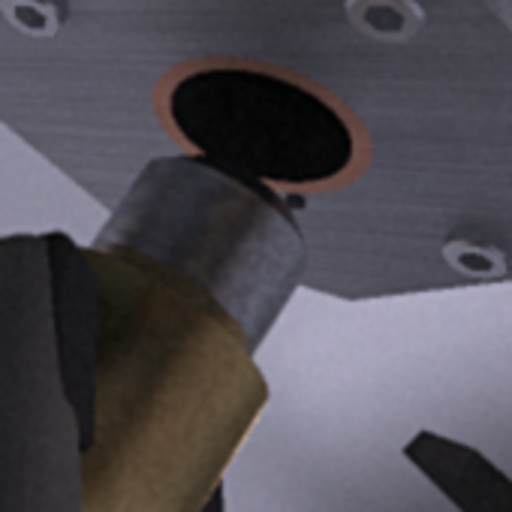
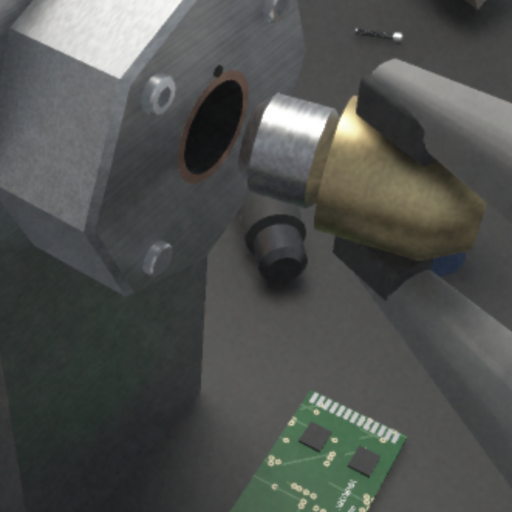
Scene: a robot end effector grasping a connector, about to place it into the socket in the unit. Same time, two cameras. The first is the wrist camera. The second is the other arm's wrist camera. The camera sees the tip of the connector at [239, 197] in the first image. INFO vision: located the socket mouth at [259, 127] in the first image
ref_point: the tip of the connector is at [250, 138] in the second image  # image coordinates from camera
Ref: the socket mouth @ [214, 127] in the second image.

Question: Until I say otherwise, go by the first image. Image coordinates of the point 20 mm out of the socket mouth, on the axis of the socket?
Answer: [189, 324]
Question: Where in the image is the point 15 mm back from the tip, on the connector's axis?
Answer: [146, 337]
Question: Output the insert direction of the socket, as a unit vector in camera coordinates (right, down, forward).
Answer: [0.37, -0.78, 0.50]
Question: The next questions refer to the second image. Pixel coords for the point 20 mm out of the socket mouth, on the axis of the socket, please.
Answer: [321, 177]
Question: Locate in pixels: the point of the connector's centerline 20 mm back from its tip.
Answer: [372, 173]
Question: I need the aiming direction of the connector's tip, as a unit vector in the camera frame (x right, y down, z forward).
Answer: [-0.95, -0.28, 0.16]
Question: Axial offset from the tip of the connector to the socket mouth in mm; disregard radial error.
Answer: 7 mm
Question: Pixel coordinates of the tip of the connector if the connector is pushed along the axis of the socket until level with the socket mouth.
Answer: [215, 122]
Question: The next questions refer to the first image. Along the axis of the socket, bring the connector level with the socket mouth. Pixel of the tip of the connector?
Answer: [261, 134]
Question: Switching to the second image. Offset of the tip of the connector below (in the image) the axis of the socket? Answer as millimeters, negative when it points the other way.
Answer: -1
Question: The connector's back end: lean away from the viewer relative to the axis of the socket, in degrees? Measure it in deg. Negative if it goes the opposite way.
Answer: 11
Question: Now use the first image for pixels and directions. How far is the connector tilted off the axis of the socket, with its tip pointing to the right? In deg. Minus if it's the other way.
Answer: 13
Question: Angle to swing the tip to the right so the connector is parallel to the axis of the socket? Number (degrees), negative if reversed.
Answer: -13
